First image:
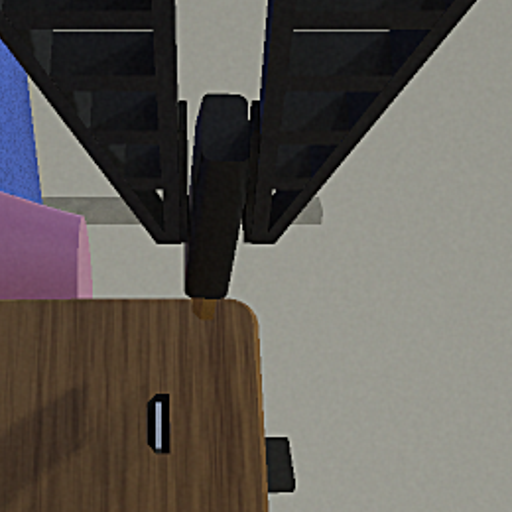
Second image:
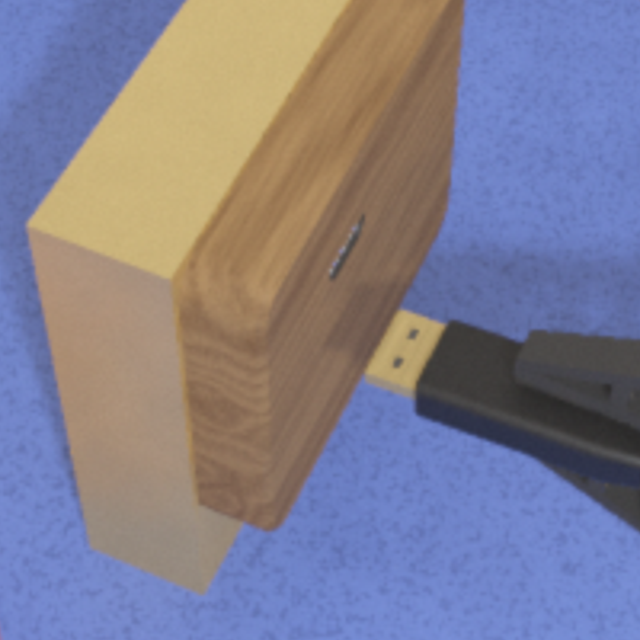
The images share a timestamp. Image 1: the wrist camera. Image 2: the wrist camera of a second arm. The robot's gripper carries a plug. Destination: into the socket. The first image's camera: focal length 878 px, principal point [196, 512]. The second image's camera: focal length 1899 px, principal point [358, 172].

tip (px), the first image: [202, 292]
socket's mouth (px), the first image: [158, 423]
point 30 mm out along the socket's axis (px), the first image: [156, 354]
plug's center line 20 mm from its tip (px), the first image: [210, 232]
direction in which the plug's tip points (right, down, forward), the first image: [-0.08, 0.34, 0.94]
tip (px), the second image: [381, 348]
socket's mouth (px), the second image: [347, 249]
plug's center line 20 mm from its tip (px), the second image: [495, 388]
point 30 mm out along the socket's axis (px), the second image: [505, 307]
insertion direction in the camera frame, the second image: [-0.91, -0.32, 0.25]
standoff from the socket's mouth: 16 mm
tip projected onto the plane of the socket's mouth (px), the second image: [290, 314]
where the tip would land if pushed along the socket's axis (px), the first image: [199, 332]
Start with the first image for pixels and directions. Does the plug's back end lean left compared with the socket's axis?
no
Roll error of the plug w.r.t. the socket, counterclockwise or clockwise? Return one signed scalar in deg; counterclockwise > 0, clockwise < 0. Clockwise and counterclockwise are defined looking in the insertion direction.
-1.4
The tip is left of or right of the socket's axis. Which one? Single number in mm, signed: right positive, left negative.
9
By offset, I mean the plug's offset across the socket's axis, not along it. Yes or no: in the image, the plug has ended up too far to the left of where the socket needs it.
No
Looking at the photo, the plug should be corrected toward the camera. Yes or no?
Yes
